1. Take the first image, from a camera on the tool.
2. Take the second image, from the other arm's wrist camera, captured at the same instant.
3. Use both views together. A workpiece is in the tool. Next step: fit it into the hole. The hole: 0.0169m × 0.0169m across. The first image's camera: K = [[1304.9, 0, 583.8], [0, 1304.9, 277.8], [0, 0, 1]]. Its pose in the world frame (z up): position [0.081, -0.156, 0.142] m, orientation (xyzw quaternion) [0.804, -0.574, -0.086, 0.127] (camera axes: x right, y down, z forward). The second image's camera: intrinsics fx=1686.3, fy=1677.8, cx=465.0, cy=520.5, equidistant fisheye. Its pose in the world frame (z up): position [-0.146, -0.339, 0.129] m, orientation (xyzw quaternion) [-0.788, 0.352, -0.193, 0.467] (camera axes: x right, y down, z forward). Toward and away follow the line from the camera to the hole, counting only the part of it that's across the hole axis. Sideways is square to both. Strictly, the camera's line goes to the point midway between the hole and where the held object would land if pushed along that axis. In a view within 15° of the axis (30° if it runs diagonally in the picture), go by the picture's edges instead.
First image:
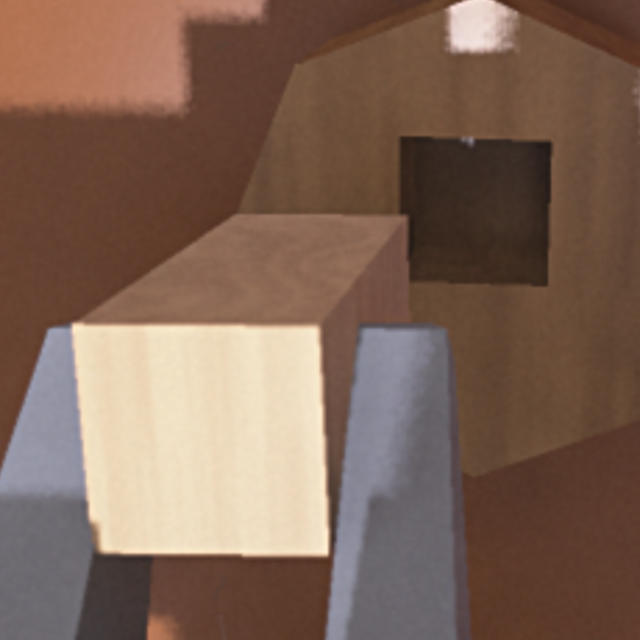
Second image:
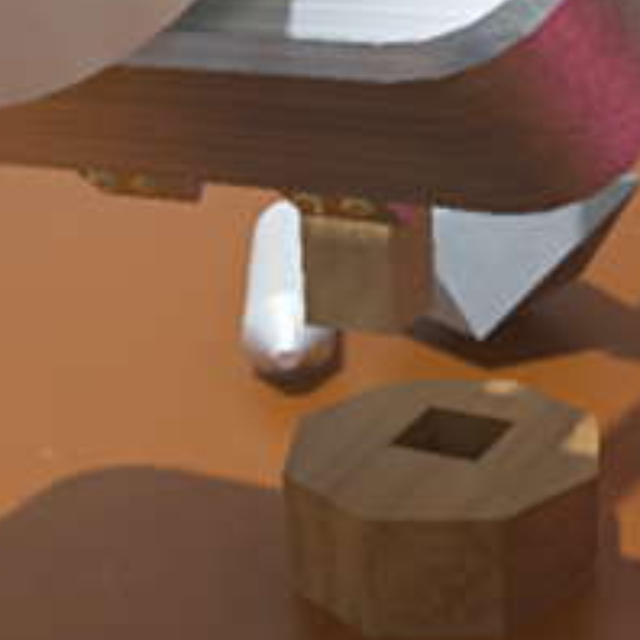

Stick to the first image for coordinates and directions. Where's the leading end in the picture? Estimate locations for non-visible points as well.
(324, 298)
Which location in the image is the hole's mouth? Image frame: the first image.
(474, 212)
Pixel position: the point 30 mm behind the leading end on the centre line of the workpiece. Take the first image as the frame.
(241, 397)
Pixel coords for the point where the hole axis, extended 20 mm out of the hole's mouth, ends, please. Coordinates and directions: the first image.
(460, 264)
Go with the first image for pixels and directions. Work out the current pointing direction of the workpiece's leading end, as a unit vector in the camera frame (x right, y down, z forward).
[0.02, -0.24, 0.97]
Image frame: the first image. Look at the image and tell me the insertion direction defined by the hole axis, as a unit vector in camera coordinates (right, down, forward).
[-0.01, -0.30, 0.95]
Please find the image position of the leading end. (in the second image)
(370, 316)
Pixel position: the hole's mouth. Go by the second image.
(452, 433)
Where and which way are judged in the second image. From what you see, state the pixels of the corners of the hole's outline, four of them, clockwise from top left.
(386, 444), (431, 405), (517, 421), (475, 462)
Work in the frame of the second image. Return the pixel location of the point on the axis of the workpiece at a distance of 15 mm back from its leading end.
(367, 231)
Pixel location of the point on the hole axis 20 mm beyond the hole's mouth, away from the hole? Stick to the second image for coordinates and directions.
(449, 327)
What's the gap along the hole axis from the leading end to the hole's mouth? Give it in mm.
21 mm
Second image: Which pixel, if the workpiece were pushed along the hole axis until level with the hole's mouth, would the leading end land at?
(376, 428)
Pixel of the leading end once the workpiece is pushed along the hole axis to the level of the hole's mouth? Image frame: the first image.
(359, 238)
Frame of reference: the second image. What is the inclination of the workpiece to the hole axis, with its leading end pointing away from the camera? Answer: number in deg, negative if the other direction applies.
-4
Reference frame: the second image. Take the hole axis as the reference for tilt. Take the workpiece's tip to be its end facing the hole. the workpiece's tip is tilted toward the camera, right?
yes
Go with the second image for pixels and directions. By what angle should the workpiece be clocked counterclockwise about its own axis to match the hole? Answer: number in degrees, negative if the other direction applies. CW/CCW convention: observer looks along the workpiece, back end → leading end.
-2
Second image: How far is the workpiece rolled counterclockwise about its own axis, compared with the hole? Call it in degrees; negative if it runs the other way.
+2
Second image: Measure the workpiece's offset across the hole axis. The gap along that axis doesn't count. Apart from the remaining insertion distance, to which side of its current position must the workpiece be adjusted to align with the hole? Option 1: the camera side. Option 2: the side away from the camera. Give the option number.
1
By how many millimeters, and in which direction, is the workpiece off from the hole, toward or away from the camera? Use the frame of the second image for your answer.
3 mm away from the camera
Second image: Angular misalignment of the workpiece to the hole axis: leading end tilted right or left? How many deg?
0°
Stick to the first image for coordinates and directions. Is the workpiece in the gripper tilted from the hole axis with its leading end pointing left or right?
Right
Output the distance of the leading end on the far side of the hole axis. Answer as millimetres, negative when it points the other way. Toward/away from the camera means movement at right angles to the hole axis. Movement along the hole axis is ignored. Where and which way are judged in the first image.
+8
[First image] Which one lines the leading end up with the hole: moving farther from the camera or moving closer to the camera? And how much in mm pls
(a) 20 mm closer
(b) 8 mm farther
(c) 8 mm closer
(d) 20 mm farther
c
